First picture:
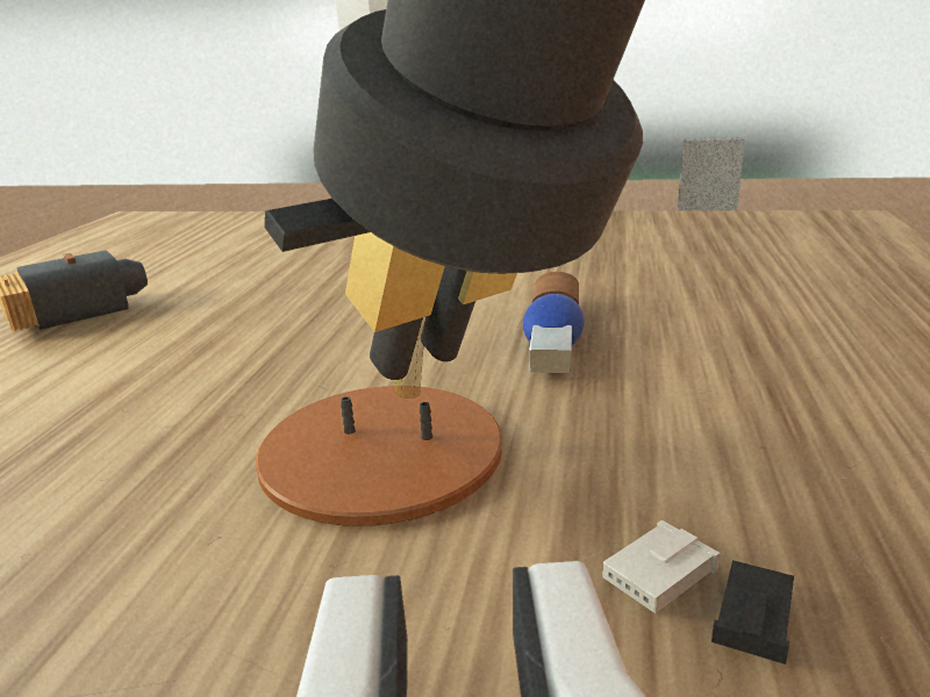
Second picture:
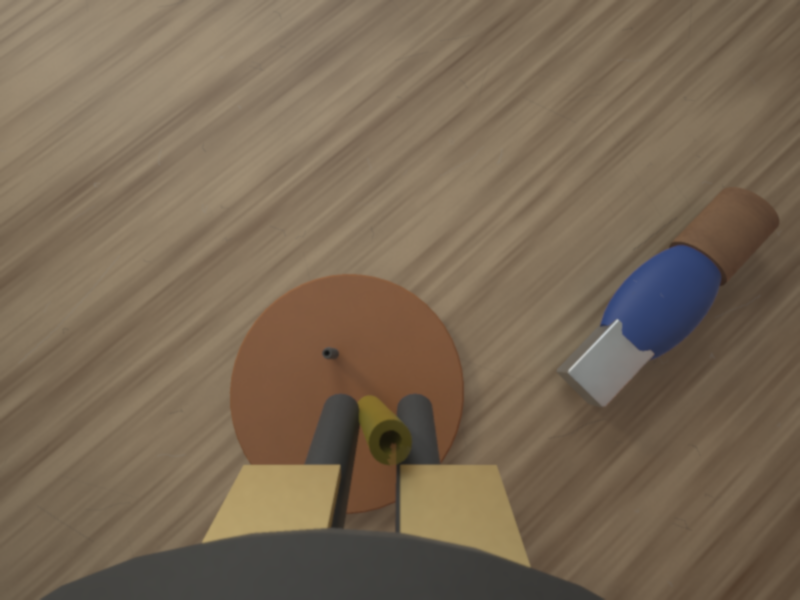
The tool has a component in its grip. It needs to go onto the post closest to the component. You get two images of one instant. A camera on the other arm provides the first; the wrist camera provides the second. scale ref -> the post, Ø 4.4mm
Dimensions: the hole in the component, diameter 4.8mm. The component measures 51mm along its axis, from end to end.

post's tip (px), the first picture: [424, 404]
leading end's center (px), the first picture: [407, 393]
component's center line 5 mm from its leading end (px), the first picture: [408, 380]
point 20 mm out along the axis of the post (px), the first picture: [420, 353]
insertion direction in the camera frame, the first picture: [0.05, 0.91, 0.40]
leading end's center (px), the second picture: [369, 409]
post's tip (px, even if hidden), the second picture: [381, 422]
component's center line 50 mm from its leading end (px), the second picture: [390, 441]
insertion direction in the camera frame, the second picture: [0.00, 0.16, 0.99]
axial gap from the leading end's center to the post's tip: 3.6 mm
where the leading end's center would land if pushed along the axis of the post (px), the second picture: [370, 407]
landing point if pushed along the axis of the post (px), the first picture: [408, 402]
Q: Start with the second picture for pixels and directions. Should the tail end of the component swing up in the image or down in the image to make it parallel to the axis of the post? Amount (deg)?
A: up, 1°
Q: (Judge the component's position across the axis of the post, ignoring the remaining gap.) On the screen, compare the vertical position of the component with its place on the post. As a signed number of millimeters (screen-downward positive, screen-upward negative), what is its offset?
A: -4.7 mm
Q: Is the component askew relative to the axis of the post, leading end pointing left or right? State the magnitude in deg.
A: left, 9°
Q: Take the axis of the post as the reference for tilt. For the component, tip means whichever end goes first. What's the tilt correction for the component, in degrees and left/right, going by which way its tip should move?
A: 9° right
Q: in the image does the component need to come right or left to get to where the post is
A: right
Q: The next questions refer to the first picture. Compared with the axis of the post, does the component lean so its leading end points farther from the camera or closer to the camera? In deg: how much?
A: closer, 5°
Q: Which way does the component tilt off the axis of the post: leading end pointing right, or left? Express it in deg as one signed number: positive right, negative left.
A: -8
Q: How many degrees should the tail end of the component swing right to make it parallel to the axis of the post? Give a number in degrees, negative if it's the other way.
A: -8
